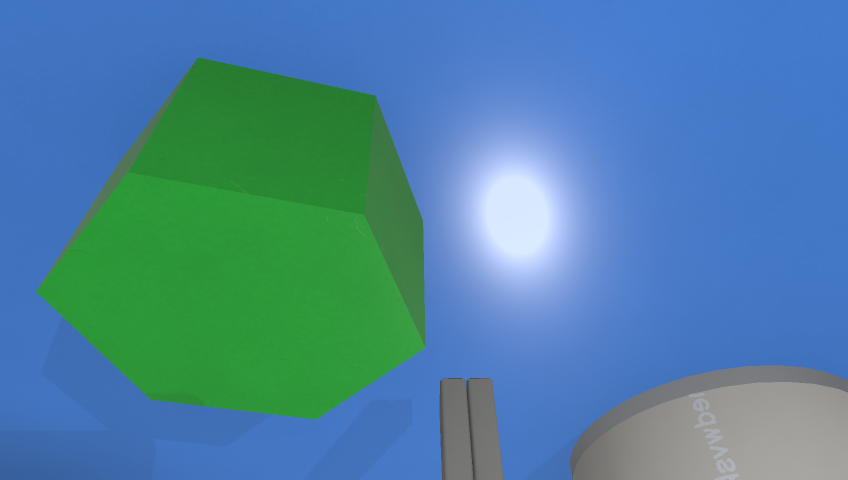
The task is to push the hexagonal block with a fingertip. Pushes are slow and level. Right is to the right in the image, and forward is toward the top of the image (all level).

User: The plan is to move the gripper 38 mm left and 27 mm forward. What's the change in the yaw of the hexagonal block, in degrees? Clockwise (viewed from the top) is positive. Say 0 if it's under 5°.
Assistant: 25

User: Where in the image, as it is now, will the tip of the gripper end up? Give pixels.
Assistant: (265, 312)

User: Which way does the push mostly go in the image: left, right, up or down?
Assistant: left
